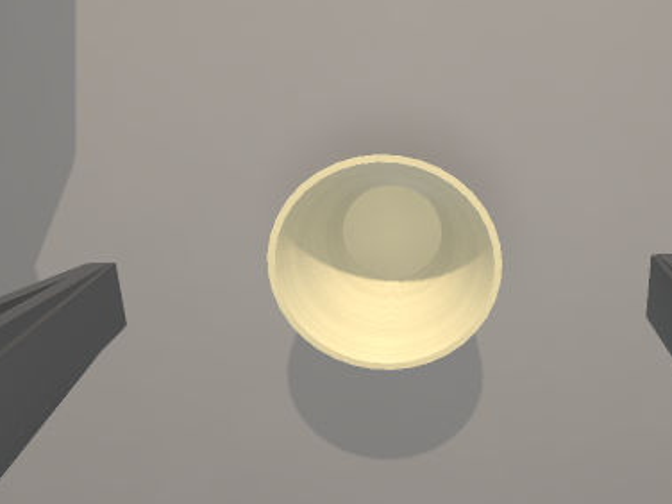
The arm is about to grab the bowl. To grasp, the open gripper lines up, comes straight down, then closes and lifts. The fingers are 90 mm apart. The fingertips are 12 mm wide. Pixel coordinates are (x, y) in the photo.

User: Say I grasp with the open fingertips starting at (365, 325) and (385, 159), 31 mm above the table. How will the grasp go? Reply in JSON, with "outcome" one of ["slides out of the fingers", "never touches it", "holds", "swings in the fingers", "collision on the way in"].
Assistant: {"outcome": "collision on the way in"}
